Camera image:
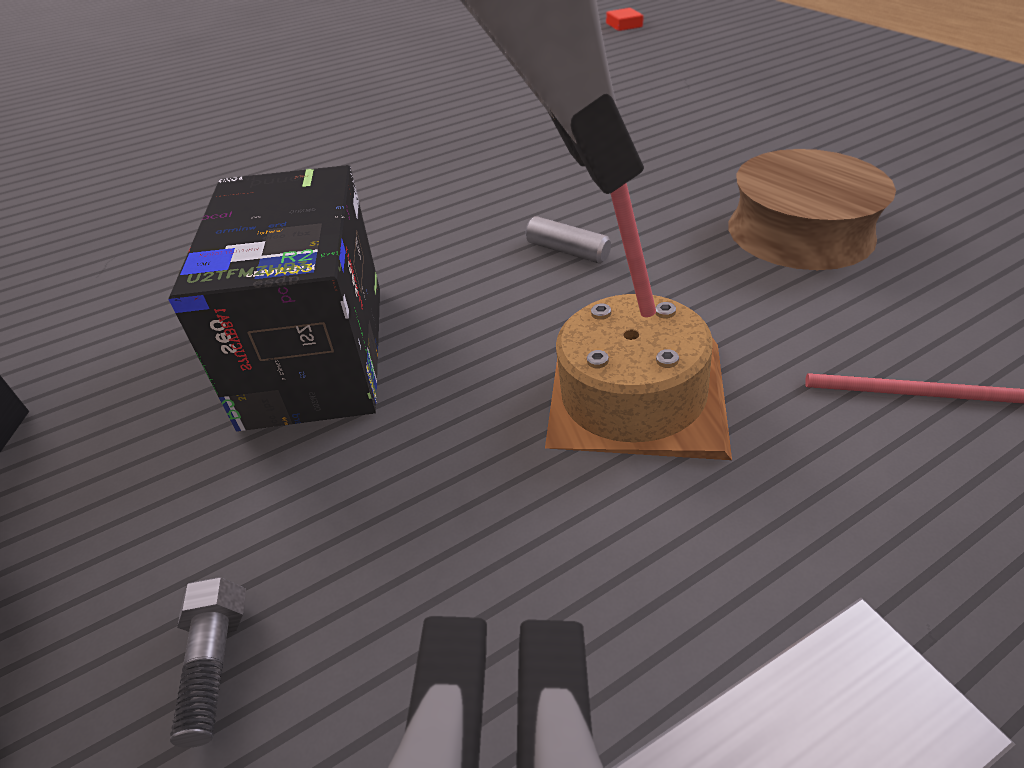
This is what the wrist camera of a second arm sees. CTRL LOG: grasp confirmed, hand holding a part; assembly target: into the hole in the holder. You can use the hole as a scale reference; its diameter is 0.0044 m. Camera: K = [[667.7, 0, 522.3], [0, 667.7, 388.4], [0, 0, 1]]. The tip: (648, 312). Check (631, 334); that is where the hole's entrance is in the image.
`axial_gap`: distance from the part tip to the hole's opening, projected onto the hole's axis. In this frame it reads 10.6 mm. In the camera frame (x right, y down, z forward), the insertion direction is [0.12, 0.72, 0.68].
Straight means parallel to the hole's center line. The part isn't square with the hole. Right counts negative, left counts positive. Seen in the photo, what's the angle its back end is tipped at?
11°
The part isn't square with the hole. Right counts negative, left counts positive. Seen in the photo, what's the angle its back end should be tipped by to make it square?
-11°
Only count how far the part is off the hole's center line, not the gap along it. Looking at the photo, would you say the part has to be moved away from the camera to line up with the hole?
Yes
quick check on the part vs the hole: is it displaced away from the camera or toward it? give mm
toward the camera, 4.0 mm
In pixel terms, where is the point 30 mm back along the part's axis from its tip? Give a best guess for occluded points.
(624, 213)
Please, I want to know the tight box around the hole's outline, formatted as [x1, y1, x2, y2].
[623, 329, 639, 339]
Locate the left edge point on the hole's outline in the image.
(623, 334)
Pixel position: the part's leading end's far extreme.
(648, 307)
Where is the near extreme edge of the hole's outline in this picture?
(631, 339)
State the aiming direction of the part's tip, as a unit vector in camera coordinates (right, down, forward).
[0.31, 0.72, 0.62]
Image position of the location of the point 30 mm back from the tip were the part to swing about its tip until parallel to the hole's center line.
(649, 211)
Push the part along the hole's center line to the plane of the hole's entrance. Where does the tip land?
(648, 343)
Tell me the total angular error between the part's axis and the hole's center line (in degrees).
11°
